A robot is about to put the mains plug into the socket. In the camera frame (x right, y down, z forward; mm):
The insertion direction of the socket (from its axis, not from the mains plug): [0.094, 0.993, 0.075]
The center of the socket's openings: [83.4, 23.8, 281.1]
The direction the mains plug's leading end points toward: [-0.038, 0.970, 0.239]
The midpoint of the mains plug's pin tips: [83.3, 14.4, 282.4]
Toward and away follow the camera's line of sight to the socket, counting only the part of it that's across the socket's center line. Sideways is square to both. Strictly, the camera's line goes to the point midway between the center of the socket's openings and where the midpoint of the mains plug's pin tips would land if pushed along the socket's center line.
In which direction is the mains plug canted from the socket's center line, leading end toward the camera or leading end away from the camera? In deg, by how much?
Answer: Away, 7°
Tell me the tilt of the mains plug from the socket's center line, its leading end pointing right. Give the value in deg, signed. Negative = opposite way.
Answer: -10
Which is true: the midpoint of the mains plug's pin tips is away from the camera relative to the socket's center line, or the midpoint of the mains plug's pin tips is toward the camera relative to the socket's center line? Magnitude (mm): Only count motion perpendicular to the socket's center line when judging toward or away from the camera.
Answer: Away, 2.1 mm
